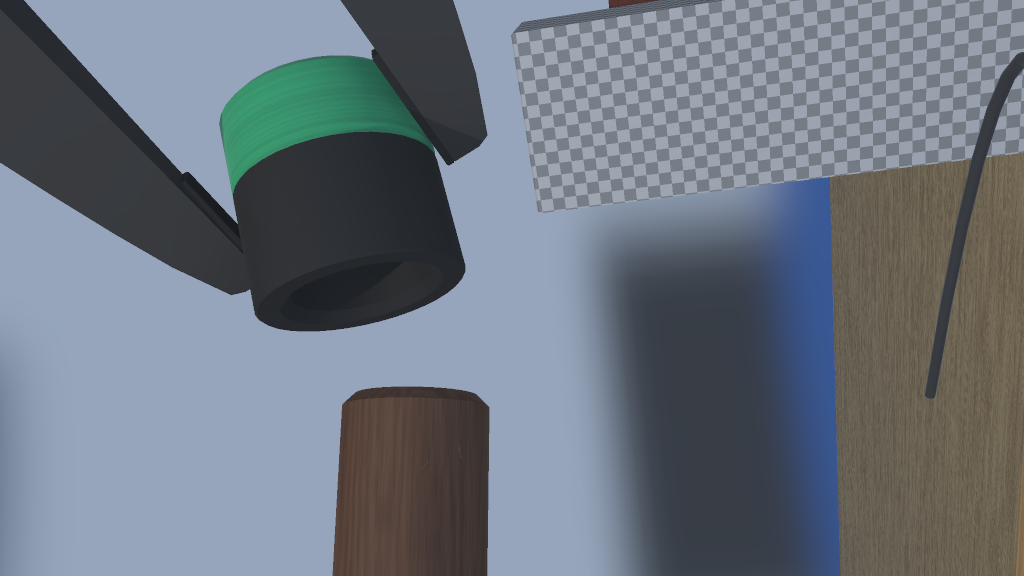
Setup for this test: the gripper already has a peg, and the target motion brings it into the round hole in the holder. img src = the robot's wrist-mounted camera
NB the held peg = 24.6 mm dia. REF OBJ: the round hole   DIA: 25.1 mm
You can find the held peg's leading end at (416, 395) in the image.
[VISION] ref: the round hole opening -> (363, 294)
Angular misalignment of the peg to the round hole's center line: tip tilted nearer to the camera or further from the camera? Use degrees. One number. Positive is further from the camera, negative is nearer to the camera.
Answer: -4
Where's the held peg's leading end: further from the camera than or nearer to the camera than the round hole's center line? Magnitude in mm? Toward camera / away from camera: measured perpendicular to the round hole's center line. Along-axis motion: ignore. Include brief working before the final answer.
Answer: Tip at (416, 395), round hole at (363, 294)
Gap along the axis ≈ 20.5 mm
Pushed straight in, it lands at (390, 283)
Its miss has a component of 5.2 px nearer to the camera
Scale that way ≈ 1.82 px/mm
Offset = 5.2 / 1.82 = 2.9 mm
So: 2.9 mm nearer
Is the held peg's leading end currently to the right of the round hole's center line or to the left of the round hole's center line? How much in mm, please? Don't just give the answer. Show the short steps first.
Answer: Tip at (416, 395), round hole at (363, 294)
Gap along the axis ≈ 20.5 mm
Pushed straight in, it lands at (390, 283)
Its miss has a component of 28.6 px to the right
Scale that way ≈ 5.73 px/mm
Offset = 28.6 / 5.73 = 5.0 mm
So: 5.0 mm right
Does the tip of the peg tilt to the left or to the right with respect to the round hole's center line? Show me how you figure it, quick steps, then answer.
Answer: Tip at (416, 395)
20 mm back along its center line: (412, 517)
If it were straight, that would be at (445, 513)
The difference has a component of 32.6 px to the left
At about 6.22 px/mm, that's 32.6 / 6.22 = 5.2 mm
Its tail end leans asin(5.2 / 20) = 15° that way, so its tip points to the right
So: right
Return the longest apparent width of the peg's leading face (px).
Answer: 122
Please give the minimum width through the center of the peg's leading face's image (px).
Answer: 16
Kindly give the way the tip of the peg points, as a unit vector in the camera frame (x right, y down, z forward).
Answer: [0.01, -0.97, 0.25]
